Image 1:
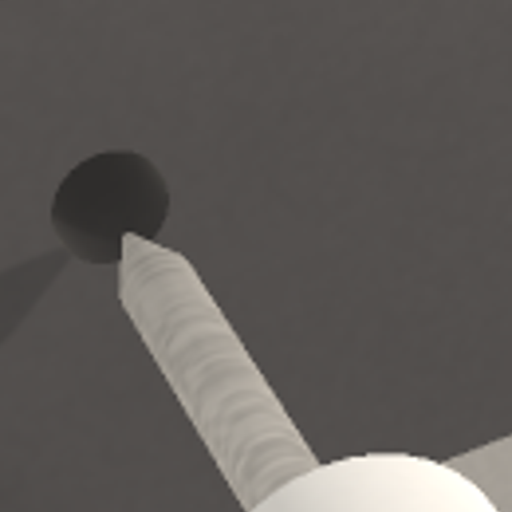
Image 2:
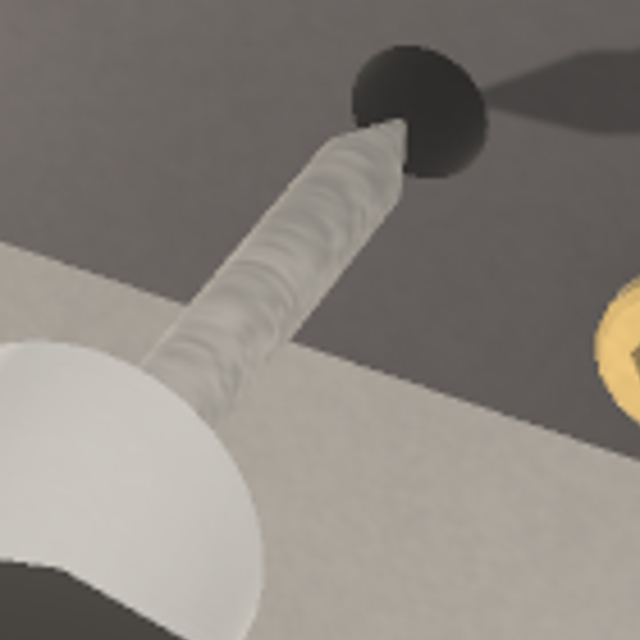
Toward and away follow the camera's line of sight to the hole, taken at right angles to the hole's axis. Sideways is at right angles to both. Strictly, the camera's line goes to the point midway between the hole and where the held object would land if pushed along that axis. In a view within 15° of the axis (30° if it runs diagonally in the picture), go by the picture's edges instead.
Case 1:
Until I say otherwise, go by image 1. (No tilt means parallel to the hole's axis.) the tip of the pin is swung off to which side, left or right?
right
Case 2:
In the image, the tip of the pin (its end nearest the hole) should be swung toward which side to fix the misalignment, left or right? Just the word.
left
